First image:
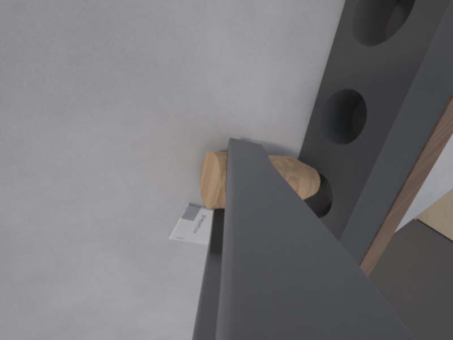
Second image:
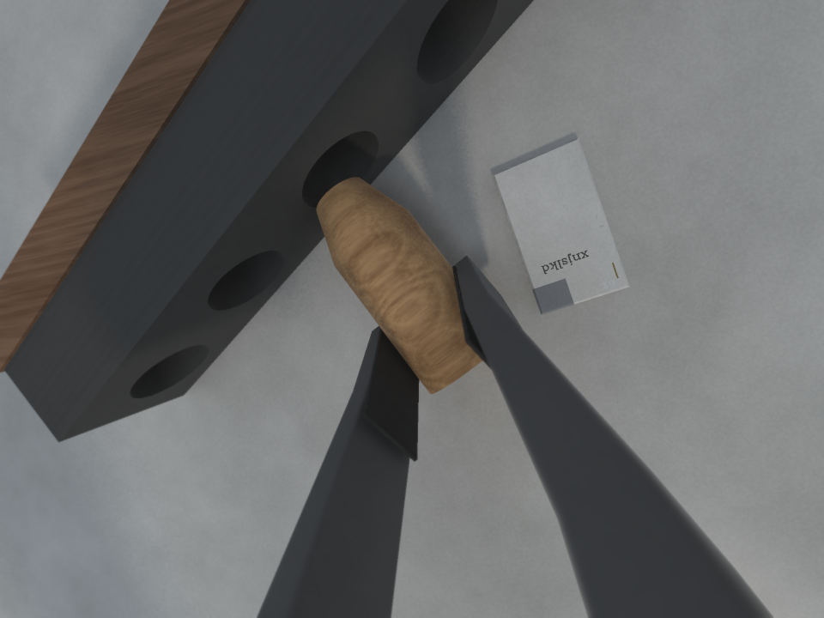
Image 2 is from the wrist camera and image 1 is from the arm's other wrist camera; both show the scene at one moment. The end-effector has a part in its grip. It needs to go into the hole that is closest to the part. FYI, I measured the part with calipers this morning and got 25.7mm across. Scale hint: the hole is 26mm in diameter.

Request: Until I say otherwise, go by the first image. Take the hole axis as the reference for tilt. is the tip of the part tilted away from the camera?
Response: yes
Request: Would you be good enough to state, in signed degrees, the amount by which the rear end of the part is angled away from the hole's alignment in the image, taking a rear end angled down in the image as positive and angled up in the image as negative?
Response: -5°
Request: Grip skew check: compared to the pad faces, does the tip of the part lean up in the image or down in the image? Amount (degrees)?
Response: 0°
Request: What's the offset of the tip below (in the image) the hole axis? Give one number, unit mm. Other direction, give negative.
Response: -7.3
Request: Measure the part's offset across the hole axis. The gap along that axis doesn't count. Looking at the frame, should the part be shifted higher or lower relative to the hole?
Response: Lower
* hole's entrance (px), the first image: [314, 194]
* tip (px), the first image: [309, 181]
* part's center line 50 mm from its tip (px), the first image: [226, 180]
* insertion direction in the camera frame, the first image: [0.91, -0.07, 0.40]
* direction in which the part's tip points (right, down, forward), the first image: [0.90, 0.02, 0.43]
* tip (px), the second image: [339, 196]
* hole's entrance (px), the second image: [341, 171]
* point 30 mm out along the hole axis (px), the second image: [415, 252]
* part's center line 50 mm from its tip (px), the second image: [447, 338]
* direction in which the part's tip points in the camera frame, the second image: [-0.60, -0.80, 0.05]
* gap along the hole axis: 2.3 mm
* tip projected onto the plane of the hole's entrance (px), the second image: [334, 190]
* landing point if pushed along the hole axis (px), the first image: [312, 181]
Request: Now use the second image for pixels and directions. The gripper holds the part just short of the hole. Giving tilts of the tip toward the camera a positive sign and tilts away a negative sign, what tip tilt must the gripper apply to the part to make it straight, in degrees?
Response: -2°
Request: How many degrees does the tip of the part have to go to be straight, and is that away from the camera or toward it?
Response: 2°, away from the camera
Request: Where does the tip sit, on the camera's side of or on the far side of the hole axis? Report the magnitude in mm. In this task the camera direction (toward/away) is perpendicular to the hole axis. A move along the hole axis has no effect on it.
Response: far side, 5.4 mm
